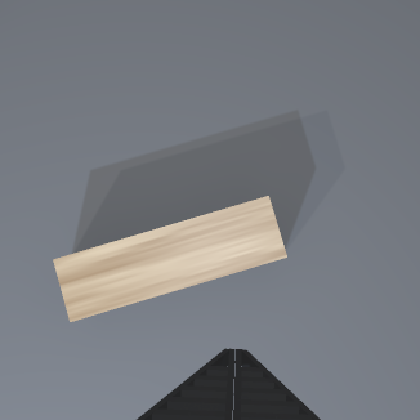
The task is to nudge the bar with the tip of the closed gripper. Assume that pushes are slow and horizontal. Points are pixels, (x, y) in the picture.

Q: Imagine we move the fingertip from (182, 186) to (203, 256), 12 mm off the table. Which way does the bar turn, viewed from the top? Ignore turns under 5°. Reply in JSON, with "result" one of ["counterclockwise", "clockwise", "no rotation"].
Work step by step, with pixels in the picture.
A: In the picture, it goes mostly down.
The center of mass is at (173, 257).
The push's line passes right of the center of mass.
Pushing down, right of the center of mass, turns it clockwise.
Answer: {"result": "clockwise"}
